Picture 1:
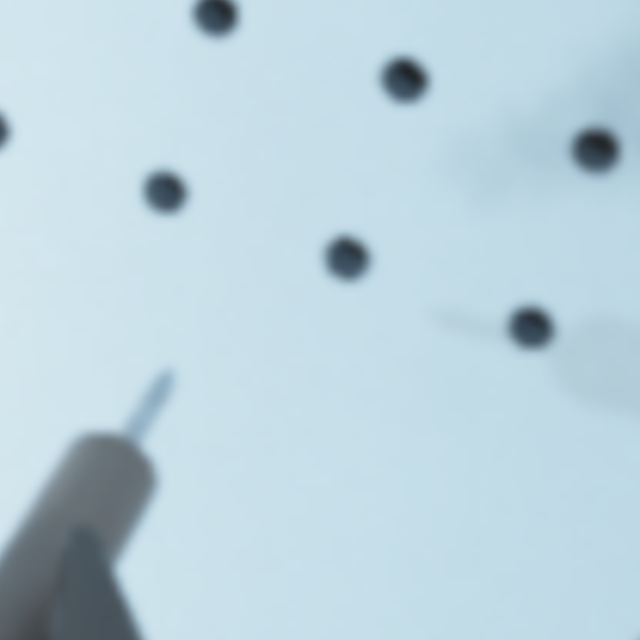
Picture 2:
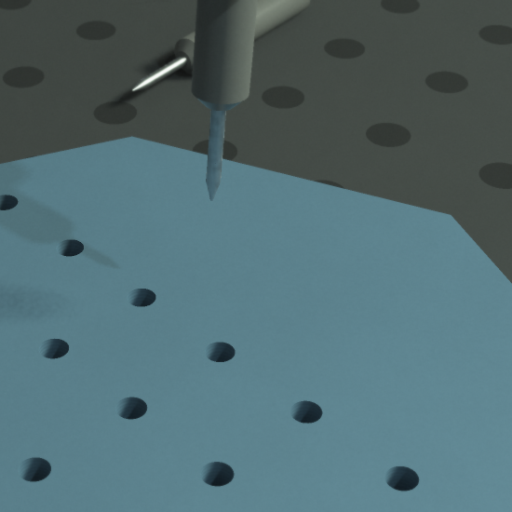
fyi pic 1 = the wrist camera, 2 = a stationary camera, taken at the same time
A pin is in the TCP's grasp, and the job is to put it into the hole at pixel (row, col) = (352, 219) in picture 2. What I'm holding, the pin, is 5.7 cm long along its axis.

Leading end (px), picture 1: (172, 367)
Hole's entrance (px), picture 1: (165, 192)
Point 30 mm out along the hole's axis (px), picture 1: (55, 300)
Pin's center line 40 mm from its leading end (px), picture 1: (13, 636)
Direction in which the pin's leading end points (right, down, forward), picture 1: [0.24, -0.57, 0.79]
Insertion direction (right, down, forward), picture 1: [0.24, -0.46, 0.85]
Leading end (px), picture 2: (211, 200)
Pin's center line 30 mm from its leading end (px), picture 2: (226, 11)
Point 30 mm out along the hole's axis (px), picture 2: (222, 190)
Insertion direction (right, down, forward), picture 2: [0.02, 0.79, 0.62]
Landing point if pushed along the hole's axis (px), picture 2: (210, 305)
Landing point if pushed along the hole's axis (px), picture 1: (236, 289)
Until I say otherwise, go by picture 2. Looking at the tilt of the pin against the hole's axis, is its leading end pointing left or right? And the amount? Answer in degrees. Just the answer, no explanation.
Left, 3°
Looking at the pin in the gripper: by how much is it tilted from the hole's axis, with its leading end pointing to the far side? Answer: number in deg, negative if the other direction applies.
-6
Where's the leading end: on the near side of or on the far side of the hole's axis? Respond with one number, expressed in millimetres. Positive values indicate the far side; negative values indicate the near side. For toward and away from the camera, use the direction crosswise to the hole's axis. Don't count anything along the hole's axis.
11.1
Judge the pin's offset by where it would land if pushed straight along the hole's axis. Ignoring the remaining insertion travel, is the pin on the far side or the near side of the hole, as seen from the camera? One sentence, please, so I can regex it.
It is on the far side.
